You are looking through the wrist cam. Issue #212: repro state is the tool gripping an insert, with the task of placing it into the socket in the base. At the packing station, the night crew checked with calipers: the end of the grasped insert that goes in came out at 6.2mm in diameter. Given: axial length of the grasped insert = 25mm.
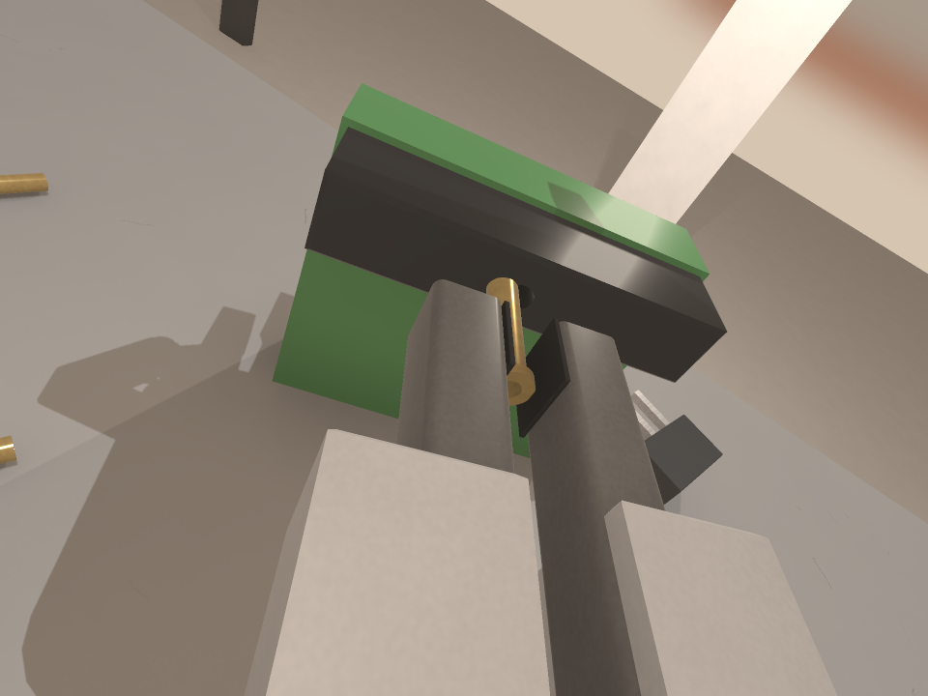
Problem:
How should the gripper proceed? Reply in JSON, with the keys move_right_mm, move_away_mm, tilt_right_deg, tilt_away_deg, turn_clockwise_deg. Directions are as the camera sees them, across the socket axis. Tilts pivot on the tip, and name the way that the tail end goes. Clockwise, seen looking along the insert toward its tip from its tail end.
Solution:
{"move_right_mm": 3.4, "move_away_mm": 12.4, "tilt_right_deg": -2, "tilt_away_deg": -4, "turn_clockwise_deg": 0}
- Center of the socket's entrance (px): (518, 297)
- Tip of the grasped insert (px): (502, 290)
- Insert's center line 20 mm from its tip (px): (507, 367)
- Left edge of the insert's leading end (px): (486, 291)
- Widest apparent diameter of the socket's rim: 30 px
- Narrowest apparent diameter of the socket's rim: 24 px
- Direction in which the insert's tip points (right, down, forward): [0.00, -0.72, 0.70]
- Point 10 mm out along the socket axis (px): (520, 325)
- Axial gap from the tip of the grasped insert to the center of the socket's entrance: 14 mm
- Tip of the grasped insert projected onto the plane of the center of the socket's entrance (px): (501, 251)
